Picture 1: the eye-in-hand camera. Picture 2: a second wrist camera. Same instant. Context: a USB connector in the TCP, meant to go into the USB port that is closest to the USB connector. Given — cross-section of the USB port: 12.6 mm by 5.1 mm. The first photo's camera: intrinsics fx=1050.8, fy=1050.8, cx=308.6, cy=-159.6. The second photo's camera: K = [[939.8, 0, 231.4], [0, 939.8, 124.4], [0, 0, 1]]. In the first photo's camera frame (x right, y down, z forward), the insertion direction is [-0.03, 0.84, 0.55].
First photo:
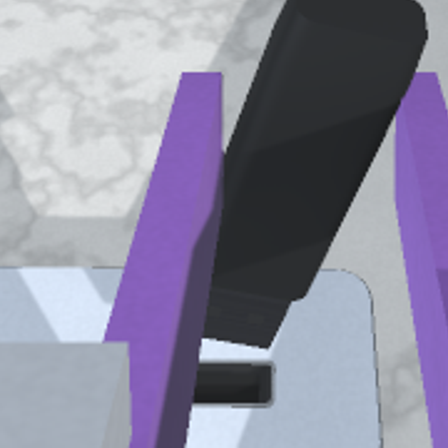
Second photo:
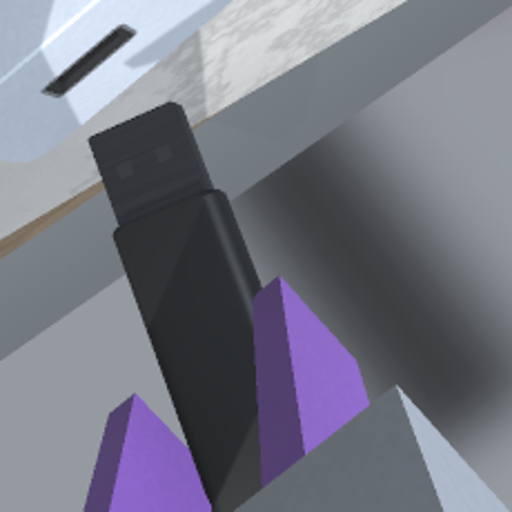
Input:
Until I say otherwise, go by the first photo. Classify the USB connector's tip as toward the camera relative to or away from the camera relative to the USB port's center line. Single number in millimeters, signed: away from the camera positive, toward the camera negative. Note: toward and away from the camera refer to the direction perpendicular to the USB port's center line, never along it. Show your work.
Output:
The first photo: tip at [223, 325], USB port at [221, 383]
The second photo: tip at [134, 120], USB port at [89, 61]
Let g be the gap along the axis, d the offset away from the first photo's camera, and s the offset to the right in the first photo
s ≈ 0.4 mm
In the first photo it looks 6.3 mm out along the axis: 0.49 g + 0.87 d = 6.3
In the second photo it looks 9.2 mm out along the axis: 0.93 g + 0.36 d + 0.11 s = 9.2
Solving: g = 9.0 mm, d = 2.2 mm
=> 2.2

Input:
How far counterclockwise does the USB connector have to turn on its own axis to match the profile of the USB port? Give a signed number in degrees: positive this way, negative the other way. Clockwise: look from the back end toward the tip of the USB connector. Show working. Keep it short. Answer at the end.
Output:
Across its tip, its midline runs from [175, 316] to [269, 333]
Matched to the USB port, that would run from [175, 317] to [269, 333]
So it's rolled about 1° clockwise
=> 1

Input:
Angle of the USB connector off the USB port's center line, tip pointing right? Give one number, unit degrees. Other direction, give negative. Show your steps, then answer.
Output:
Tip at [223, 325]
50 mm back along its center line: [350, 34]
If it were straight, that would be at [217, 25]
The difference has a component of 133.5 px right
At about 10.15 px/mm, that's 133.5 / 10.15 = 13.2 mm
Its back end leans asin(13.2 / 50) = 15° that way, so its tip points left
=> -15
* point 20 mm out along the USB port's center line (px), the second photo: [179, 188]
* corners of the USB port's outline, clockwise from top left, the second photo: [43, 90], [119, 26], [134, 34], [61, 95]
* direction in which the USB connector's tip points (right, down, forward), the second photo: [-0.36, -0.92, 0.18]
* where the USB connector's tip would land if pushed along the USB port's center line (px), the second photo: [95, 65]
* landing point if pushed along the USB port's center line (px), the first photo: [223, 367]

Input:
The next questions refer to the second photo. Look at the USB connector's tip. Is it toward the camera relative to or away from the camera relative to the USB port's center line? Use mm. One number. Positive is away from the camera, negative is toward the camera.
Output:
2.1
